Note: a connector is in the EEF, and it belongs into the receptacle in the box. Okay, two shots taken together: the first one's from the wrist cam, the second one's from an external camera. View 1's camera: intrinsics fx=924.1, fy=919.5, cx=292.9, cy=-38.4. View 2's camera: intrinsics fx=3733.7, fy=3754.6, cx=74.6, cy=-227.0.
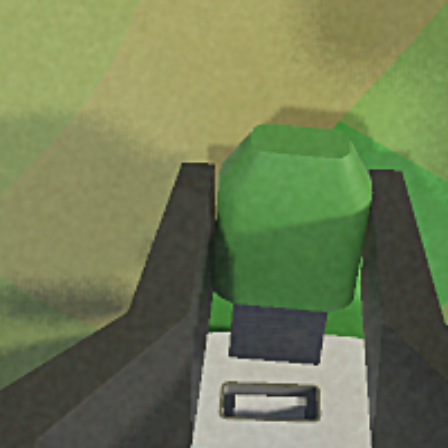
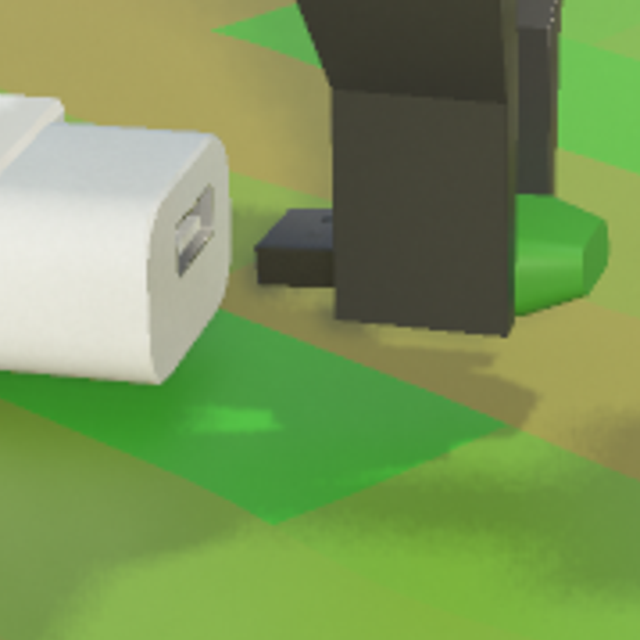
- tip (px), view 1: (274, 348)
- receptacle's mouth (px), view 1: (270, 401)
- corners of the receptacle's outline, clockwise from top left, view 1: (224, 383), (317, 387), (318, 420), (221, 416)
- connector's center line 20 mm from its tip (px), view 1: (288, 236)
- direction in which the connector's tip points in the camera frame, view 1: [-0.10, 0.88, 0.46]
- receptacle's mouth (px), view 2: (194, 230)
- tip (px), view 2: (273, 246)
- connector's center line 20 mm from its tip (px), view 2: (455, 252)
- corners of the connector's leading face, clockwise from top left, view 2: (288, 206), (292, 246), (257, 286), (253, 245)
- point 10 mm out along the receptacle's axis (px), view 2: (285, 237)
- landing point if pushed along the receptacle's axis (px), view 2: (194, 240)
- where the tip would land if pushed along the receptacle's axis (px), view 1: (271, 395)
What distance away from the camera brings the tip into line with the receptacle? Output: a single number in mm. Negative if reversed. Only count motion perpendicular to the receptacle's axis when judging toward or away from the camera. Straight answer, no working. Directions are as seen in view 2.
-0.2
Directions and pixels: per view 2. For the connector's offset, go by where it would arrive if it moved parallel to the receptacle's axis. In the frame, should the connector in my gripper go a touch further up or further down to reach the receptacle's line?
up
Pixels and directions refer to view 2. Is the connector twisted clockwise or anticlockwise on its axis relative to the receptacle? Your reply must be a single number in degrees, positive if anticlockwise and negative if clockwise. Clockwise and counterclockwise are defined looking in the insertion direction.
-1
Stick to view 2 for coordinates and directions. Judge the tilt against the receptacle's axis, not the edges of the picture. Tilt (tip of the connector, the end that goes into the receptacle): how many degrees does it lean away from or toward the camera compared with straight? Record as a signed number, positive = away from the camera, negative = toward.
4°
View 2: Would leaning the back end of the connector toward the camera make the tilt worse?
Yes
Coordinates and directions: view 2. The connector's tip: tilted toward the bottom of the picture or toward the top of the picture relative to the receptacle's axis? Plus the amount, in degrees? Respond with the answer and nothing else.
2° down
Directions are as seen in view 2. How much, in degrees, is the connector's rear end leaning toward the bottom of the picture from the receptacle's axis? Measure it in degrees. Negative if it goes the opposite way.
-2
